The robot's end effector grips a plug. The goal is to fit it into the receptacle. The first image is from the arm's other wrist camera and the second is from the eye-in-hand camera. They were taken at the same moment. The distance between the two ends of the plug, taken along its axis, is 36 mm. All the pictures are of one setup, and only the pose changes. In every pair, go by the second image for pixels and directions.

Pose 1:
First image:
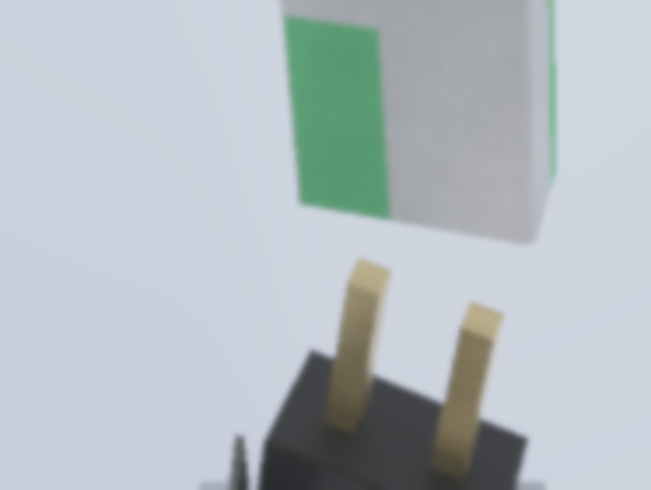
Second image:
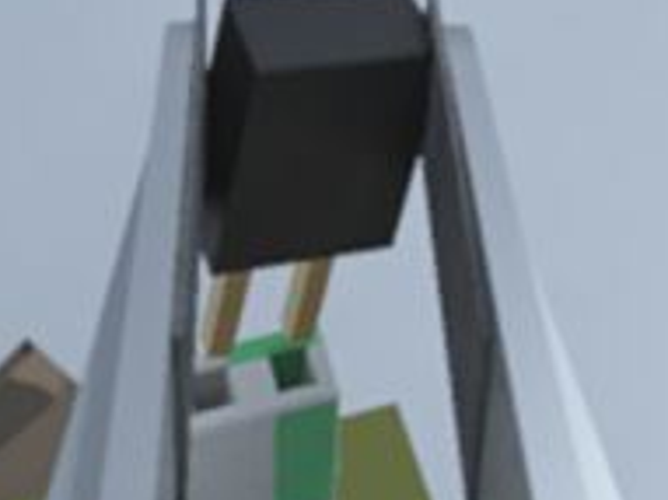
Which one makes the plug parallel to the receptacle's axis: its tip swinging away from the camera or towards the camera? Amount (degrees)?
Away, 3 degrees
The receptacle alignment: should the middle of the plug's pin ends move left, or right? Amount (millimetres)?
Left, 0.5 mm
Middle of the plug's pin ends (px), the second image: (256, 337)
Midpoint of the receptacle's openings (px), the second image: (250, 375)
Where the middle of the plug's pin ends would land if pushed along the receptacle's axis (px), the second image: (255, 395)

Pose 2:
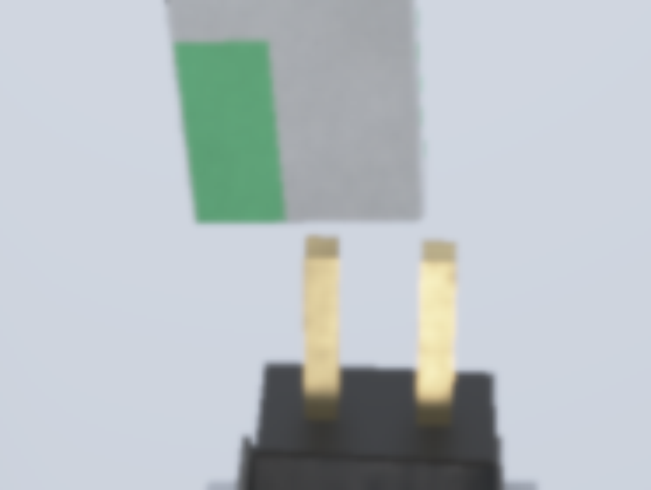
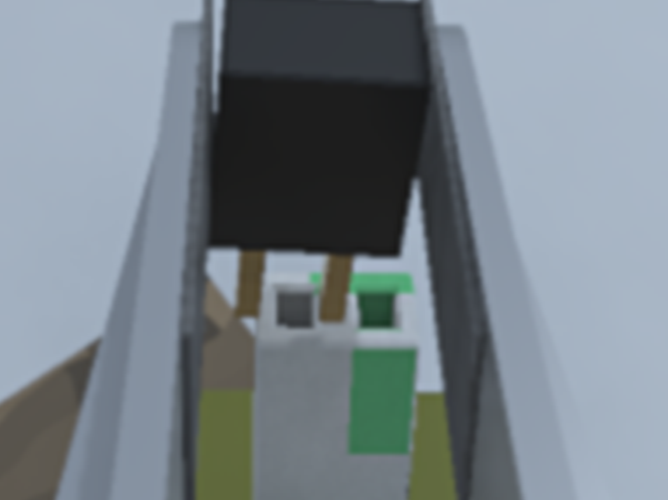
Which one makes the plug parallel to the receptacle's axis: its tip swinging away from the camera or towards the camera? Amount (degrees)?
Towards, 4 degrees
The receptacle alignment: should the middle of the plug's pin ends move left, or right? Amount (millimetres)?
Right, 4.5 mm
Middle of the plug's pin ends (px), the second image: (288, 308)
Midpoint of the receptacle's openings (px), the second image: (336, 306)
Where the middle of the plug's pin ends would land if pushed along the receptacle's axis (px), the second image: (288, 331)

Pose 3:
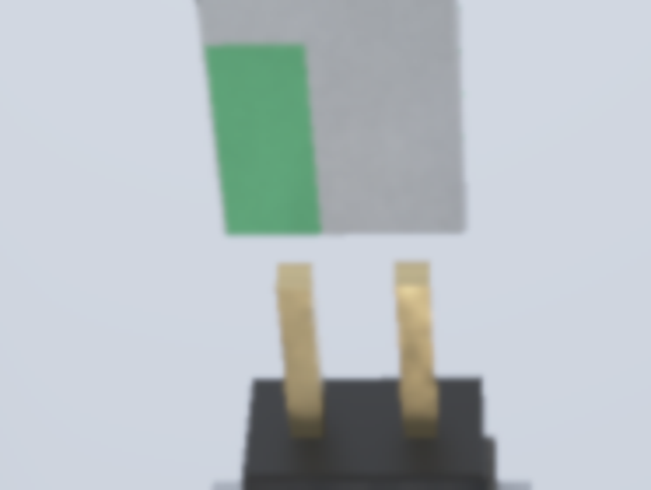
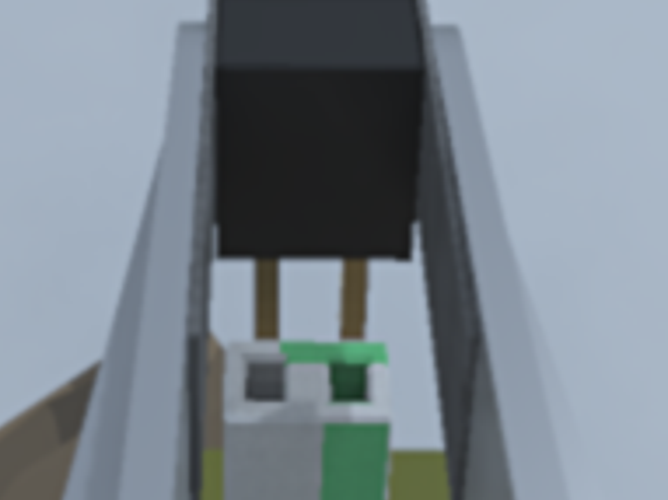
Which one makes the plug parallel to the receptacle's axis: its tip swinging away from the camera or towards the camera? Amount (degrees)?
0 degrees
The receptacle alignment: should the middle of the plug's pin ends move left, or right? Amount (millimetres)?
0.0 mm
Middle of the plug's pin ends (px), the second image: (308, 328)
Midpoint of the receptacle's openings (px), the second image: (307, 378)
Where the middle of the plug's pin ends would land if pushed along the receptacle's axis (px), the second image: (307, 378)

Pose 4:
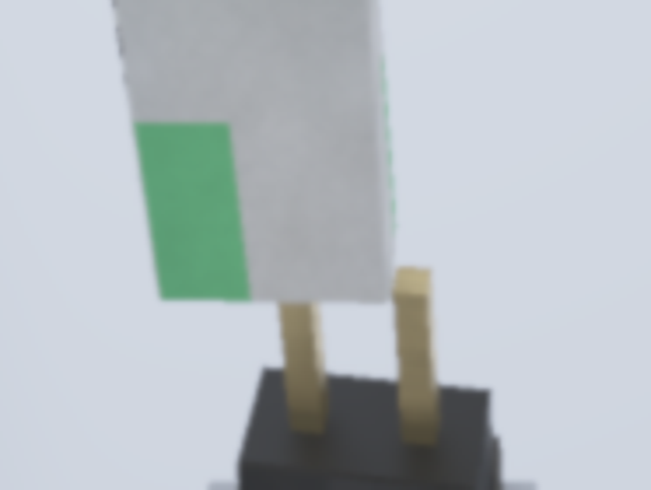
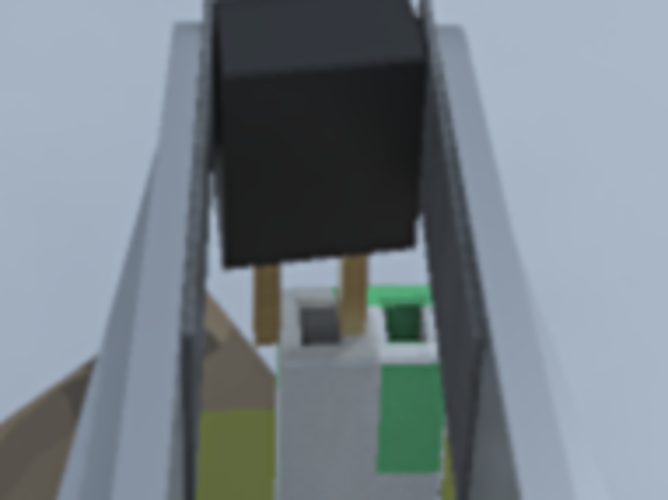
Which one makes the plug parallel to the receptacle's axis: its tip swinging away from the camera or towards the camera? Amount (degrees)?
0 degrees
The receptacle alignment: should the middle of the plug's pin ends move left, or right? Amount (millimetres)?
Right, 5.0 mm
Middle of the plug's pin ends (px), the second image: (308, 328)
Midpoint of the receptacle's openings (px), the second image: (362, 321)
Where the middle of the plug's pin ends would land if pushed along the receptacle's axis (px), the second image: (308, 329)

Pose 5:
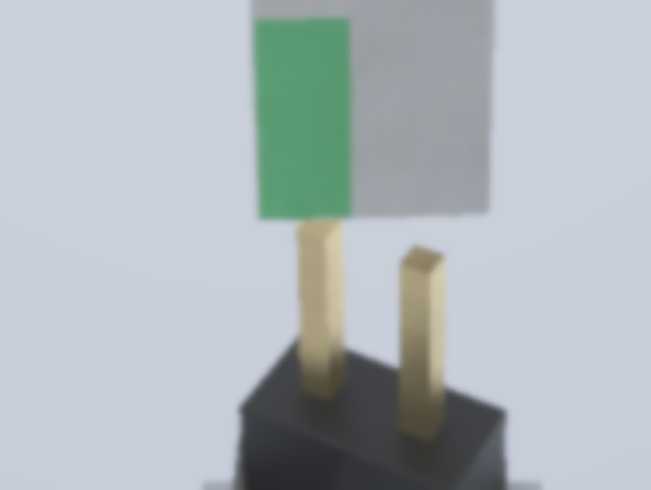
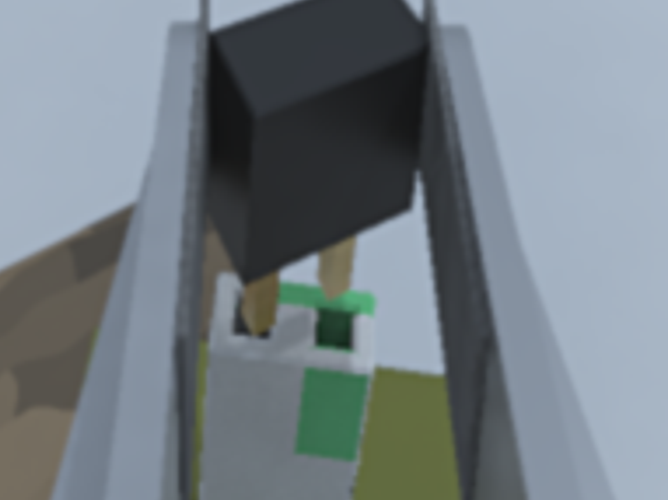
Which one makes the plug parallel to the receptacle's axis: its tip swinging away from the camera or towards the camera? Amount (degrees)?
Away, 1 degree
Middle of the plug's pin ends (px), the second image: (296, 301)
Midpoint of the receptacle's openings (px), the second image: (293, 320)
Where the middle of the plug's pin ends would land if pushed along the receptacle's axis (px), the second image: (293, 326)

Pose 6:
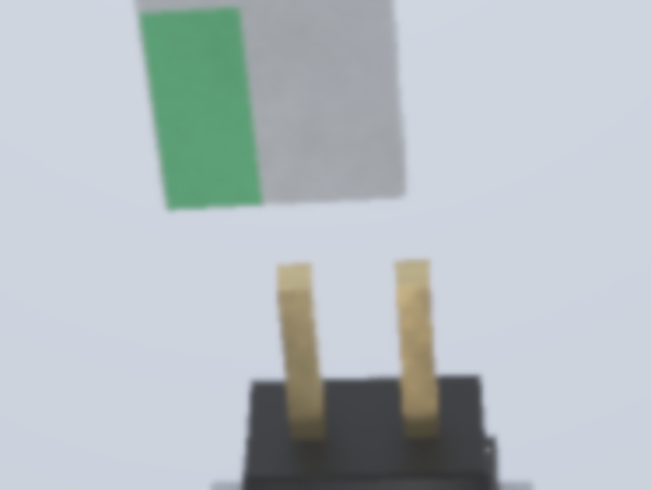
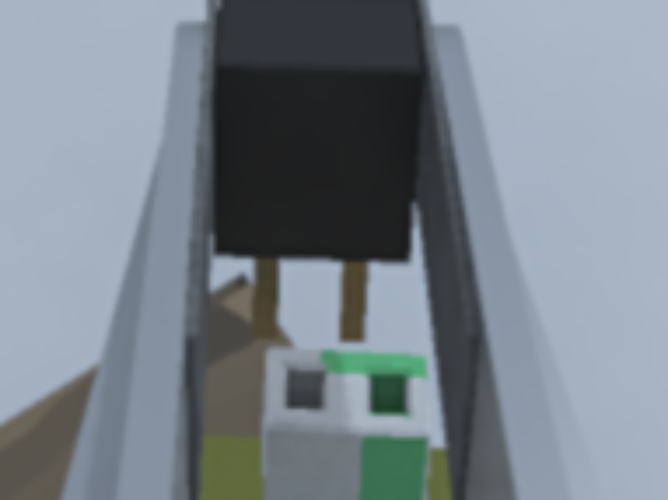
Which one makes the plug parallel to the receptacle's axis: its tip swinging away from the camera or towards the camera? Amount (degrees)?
Away, 2 degrees
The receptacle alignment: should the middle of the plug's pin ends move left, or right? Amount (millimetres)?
Right, 3.7 mm
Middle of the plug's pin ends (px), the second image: (308, 328)
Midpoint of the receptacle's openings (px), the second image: (346, 388)
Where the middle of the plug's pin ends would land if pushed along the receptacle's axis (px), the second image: (307, 390)
